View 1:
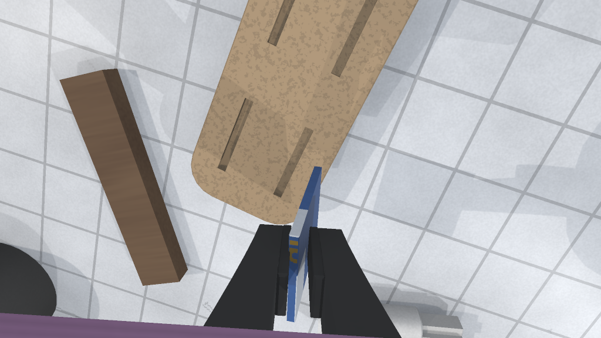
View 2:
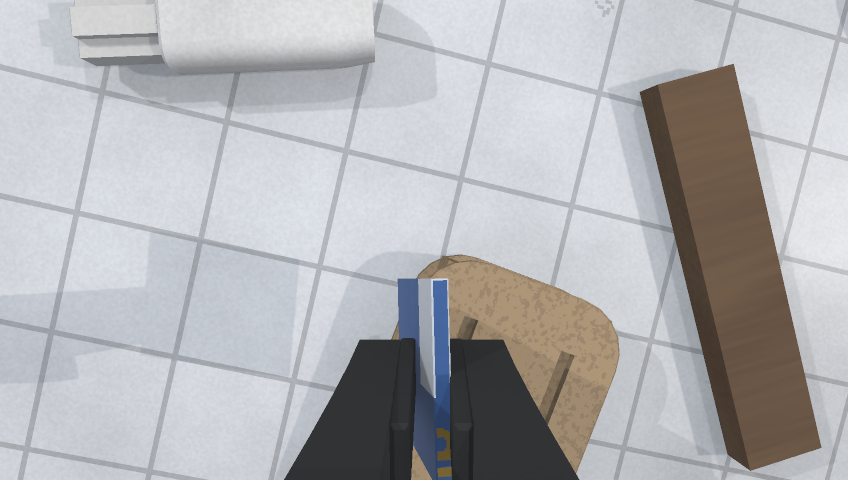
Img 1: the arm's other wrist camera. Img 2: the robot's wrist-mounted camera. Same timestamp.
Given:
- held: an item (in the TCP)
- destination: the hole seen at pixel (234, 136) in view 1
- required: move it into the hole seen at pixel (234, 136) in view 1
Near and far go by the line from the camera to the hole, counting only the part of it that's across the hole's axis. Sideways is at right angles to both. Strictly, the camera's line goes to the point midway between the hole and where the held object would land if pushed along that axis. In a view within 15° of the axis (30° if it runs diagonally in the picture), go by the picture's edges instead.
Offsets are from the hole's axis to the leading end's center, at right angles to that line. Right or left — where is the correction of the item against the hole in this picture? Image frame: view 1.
Left
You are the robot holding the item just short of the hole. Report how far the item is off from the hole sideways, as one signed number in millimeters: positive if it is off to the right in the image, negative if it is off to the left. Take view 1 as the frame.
+30.9 mm
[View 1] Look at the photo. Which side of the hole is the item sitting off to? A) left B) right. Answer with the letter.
B
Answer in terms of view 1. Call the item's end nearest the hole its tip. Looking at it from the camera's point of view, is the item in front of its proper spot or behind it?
behind
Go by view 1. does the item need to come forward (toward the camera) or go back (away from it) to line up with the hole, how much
forward, 2.8 mm
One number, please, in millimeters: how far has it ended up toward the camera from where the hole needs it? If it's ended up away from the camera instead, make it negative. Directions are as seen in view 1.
-2.8 mm
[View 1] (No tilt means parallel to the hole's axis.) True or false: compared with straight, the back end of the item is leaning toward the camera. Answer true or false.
false
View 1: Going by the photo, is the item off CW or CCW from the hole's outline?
It's off 21° CCW.
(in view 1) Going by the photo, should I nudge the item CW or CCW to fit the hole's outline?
Nudge it 21° CW.
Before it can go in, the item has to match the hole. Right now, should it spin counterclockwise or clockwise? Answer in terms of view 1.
clockwise
